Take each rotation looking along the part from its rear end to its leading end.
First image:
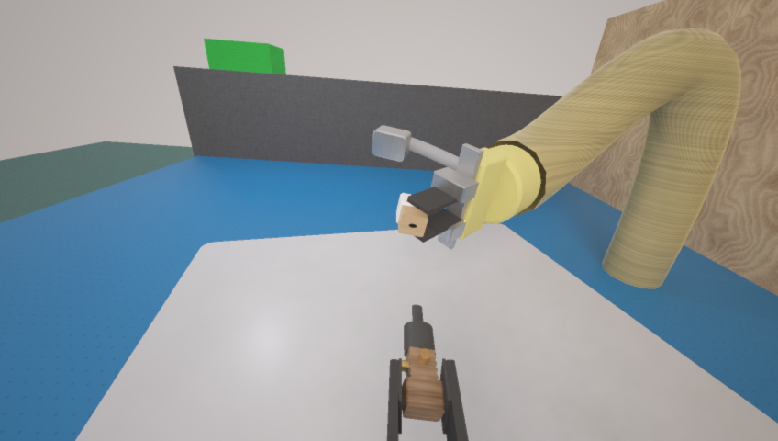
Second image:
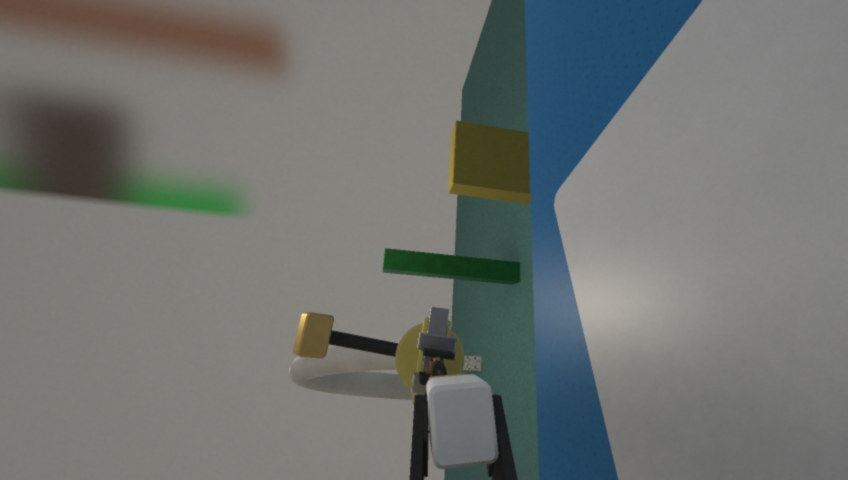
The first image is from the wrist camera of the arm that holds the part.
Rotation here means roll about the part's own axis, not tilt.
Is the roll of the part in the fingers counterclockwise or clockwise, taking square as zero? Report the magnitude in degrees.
12.1° clockwise
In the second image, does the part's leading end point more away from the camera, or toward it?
Toward
